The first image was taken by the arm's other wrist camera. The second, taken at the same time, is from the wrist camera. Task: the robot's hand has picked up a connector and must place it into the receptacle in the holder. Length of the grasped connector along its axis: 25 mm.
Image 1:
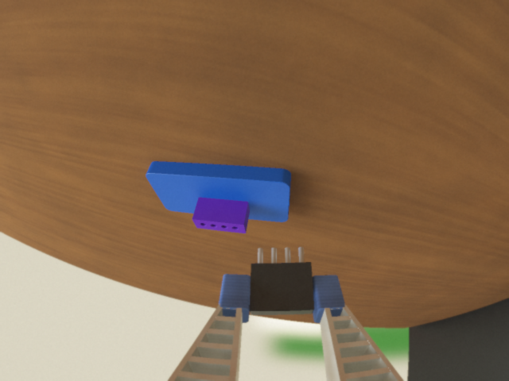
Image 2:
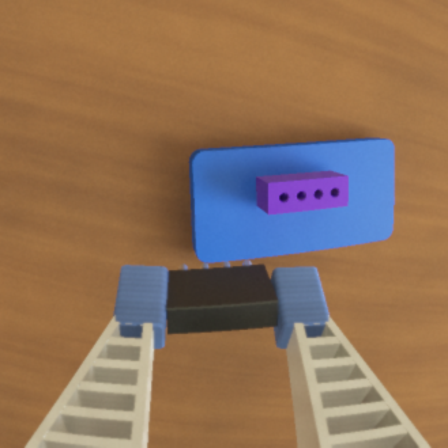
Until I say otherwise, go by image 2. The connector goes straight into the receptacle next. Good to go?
No. Tilt the connector's back end 7 deg right and 5 deg up in the image, pivoting on its leading end. Move the connector 29 mm right and 14 mm up in the image. Then slide it straight in.
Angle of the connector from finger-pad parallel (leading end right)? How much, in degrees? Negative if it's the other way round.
0
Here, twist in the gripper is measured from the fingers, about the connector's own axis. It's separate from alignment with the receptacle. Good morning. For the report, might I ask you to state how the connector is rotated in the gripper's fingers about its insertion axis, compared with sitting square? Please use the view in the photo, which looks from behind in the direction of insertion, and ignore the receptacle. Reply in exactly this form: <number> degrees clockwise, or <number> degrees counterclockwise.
5 degrees counterclockwise
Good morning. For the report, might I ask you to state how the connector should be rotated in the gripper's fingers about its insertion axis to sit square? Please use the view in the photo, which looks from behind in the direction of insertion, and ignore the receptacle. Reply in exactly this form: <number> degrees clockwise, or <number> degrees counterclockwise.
5 degrees clockwise
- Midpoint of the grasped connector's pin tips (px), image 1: (280, 248)
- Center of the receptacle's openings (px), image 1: (219, 226)
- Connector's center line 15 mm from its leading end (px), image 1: (281, 286)
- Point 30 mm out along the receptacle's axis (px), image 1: (204, 289)
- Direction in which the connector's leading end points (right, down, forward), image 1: [0.03, -0.77, 0.64]
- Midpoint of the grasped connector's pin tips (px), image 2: (215, 265)
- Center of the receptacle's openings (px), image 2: (309, 195)
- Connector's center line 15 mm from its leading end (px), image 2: (219, 295)
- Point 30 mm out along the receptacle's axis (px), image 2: (361, 219)
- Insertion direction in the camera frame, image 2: [-0.09, -0.03, 1.00]
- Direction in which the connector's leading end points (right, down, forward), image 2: [0.02, -0.12, 0.99]
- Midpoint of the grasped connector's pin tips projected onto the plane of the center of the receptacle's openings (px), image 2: (206, 250)
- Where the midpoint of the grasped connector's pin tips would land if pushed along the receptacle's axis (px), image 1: (284, 219)
